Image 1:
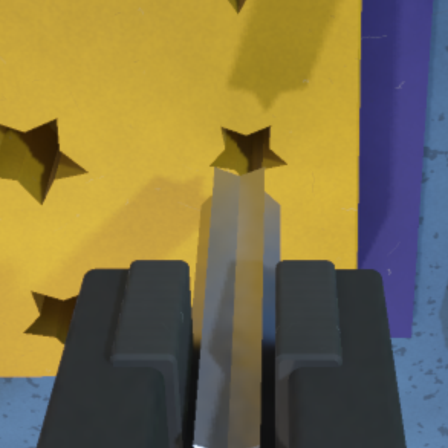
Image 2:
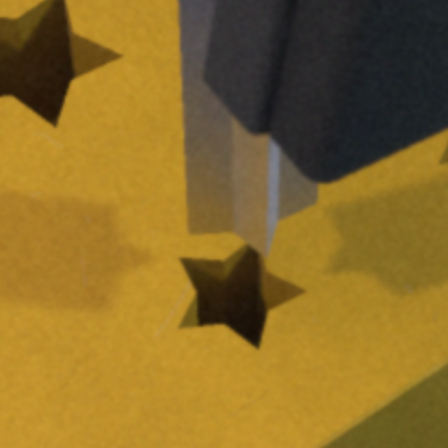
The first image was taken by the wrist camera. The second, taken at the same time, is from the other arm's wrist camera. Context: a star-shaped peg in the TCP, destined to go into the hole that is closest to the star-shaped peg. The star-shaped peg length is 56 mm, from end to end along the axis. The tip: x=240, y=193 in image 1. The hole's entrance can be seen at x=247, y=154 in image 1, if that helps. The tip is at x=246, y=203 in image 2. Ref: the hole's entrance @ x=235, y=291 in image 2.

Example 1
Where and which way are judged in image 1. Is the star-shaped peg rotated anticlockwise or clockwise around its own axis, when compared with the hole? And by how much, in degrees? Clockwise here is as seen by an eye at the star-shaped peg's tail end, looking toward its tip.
clockwise, 2°
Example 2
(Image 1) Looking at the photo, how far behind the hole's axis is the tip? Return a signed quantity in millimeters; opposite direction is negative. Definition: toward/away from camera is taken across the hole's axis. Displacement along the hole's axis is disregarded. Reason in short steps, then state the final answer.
Image 1: tip at x=240, y=193, hole at x=247, y=154
Image 2: tip at x=246, y=203, hole at x=235, y=291
Let g be the gap along the axis, d the offset away from image 1's camera, and s the offset to the right in image 1
s ≈ -0.8 mm
In image 1 it looks 6.2 mm out along the axis: 0.58 g + 0.82 d = 6.2
In image 2 it looks 8.3 mm out along the axis: 0.53 g - 0.41 d - 0.74 s = 8.3
Solving: g = 13.2 mm, d = -1.8 mm
=> -1.8
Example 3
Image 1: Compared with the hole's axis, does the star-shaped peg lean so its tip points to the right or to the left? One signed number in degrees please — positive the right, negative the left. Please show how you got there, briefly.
Tip at x=240, y=193
50 mm back along its center line: x=229, y=435
If it were straight, that would be at x=224, y=435
The difference has a component of 5.2 px to the right
At about 7.98 px/mm, that's 5.2 / 7.98 = 0.7 mm
Its tail end leans asin(0.7 / 50) = 1° that way, so its tip points to the left
=> -1
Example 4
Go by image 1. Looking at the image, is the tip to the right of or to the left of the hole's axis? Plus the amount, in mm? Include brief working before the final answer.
Tip at x=240, y=193, hole at x=247, y=154
Gap along the axis ≈ 13.3 mm
Pushed straight in, it lands at x=243, y=145
Its miss has a component of 4.5 px to the left
Scale that way ≈ 5.94 px/mm
Offset = 4.5 / 5.94 = 0.8 mm
=> left, 0.8 mm
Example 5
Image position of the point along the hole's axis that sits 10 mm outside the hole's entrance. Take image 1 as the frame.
x=245, y=190
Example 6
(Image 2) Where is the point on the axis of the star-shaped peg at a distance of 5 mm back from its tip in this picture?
x=246, y=173
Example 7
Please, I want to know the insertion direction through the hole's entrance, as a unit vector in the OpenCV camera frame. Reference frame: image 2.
[-0.02, 0.55, 0.84]
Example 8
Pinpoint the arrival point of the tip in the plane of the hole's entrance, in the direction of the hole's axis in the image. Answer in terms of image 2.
x=247, y=278
